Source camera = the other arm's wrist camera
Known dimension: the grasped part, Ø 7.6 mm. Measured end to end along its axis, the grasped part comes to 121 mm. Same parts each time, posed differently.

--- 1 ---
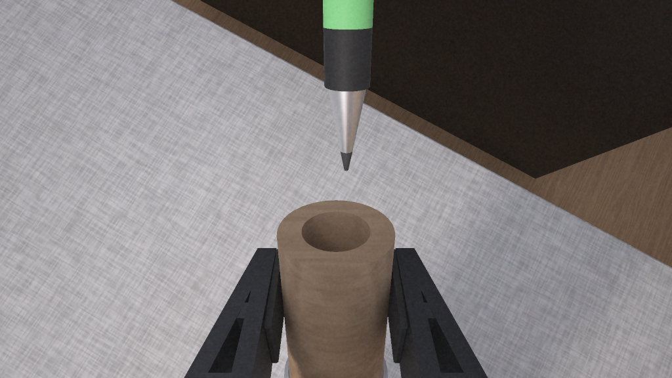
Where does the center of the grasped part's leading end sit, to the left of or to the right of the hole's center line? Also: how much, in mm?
1.9 mm right
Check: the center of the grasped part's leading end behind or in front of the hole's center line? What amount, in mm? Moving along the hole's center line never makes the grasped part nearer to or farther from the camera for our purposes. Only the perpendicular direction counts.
1.8 mm in front
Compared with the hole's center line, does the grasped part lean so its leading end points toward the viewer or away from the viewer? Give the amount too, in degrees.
0°
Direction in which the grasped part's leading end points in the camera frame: [0.00, 0.88, 0.48]

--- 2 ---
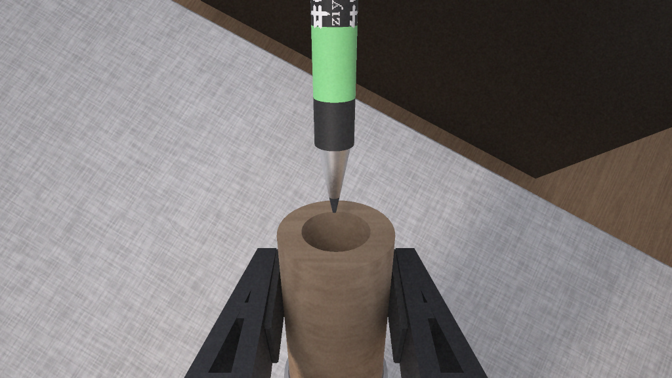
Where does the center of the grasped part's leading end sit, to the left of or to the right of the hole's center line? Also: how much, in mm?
0.3 mm left
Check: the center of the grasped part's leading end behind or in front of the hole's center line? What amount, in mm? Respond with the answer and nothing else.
2.3 mm behind
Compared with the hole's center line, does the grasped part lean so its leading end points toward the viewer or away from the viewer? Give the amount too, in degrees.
0°
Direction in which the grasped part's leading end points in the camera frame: [0.00, 0.88, 0.48]

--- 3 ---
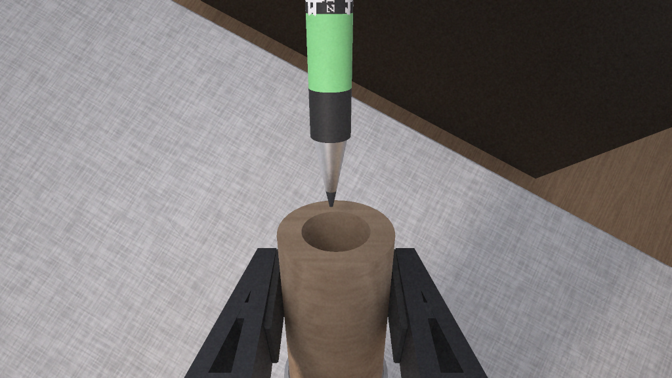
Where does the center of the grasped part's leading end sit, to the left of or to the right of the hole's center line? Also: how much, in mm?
1.0 mm left
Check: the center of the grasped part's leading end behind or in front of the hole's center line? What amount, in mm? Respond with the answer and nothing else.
1.6 mm behind
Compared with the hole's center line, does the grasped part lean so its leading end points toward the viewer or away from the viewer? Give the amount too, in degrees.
0°
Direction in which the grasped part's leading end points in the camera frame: [0.00, 0.88, 0.48]

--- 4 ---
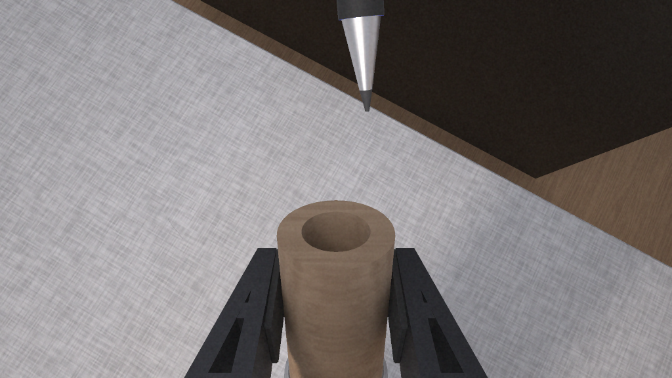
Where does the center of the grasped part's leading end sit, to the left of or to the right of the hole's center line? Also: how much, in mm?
5.6 mm right
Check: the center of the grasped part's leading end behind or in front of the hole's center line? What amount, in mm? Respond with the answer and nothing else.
1.8 mm behind
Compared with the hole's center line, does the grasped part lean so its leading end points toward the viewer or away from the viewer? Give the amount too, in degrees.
6° toward
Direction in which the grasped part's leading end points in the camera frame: [0.10, 0.92, 0.38]

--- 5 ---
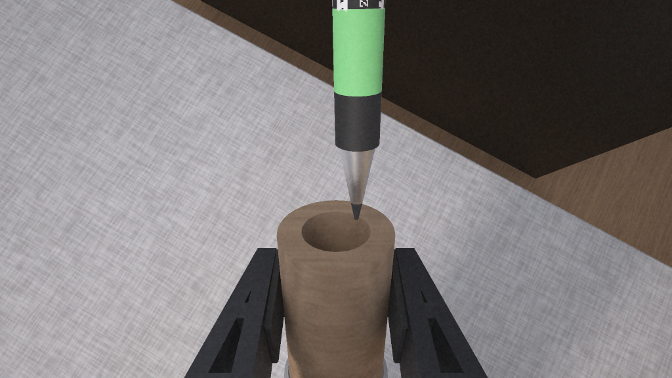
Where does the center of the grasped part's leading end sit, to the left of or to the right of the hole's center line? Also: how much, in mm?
4.0 mm right
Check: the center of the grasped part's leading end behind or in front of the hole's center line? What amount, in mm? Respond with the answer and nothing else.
4.5 mm in front
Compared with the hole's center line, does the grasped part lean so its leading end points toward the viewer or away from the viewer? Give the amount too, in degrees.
0°
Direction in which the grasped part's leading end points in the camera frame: [0.02, 0.88, 0.48]

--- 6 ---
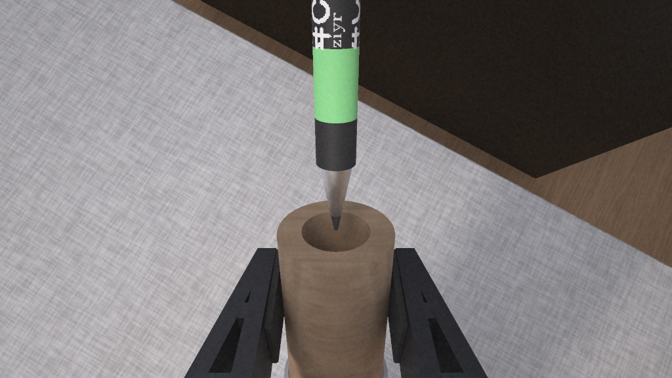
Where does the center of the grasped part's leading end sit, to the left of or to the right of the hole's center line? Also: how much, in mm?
0.0 mm
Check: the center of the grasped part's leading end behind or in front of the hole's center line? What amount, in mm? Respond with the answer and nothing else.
0.0 mm
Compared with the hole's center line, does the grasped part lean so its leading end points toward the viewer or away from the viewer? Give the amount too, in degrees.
0°
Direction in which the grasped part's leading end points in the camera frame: [0.00, 0.88, 0.48]
